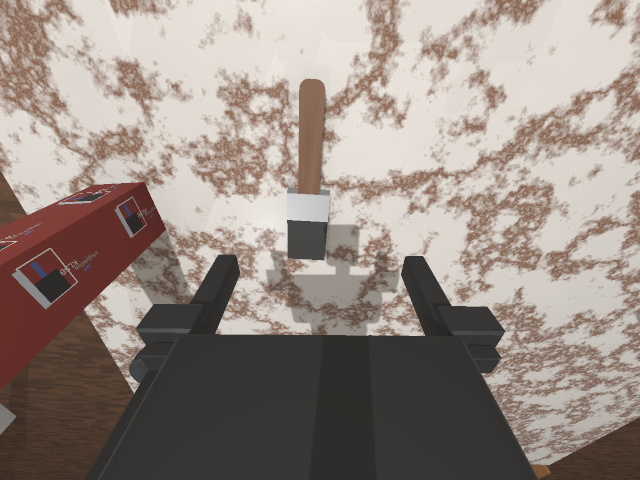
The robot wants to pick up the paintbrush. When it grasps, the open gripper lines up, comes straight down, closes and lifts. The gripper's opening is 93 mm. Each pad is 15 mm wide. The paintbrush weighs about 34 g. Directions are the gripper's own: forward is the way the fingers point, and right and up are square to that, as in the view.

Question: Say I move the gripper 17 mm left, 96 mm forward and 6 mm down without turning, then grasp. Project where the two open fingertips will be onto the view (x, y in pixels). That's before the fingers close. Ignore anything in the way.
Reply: [251, 202] and [353, 203]

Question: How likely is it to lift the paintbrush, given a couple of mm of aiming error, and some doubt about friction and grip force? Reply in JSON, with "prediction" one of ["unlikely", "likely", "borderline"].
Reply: {"prediction": "likely"}
